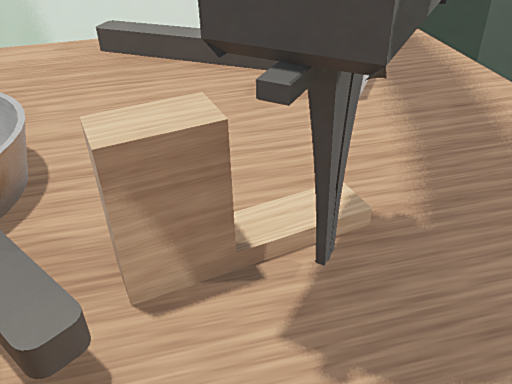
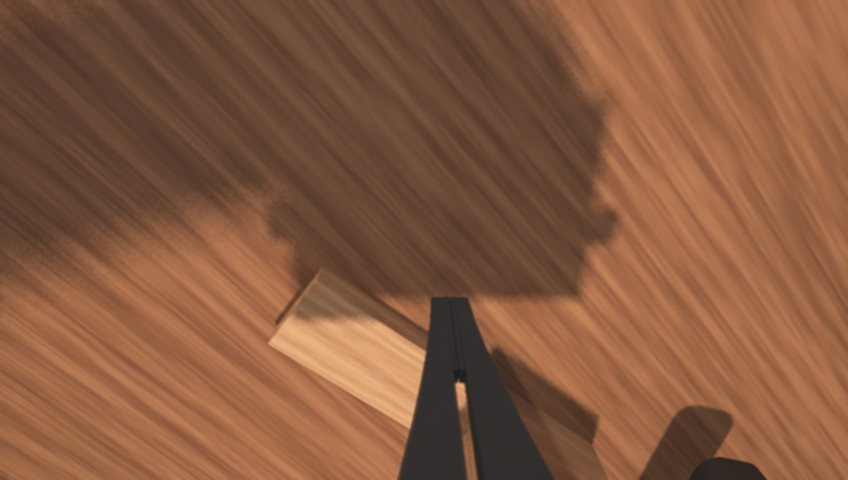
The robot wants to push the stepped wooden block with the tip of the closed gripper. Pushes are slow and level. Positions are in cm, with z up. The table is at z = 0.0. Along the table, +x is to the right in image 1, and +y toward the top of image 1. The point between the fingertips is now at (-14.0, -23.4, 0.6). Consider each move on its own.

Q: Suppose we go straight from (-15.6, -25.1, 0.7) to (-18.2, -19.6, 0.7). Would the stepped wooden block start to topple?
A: No.

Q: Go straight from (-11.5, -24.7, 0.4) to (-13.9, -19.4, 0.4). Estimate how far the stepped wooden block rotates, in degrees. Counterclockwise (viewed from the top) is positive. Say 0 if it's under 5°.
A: 17

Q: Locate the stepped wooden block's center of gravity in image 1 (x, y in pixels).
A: (190, 204)

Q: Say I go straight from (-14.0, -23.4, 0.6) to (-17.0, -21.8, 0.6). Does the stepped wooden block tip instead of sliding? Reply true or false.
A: false

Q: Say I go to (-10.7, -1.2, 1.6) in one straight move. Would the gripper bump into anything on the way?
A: Yes.

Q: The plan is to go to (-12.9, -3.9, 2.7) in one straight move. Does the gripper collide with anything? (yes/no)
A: yes
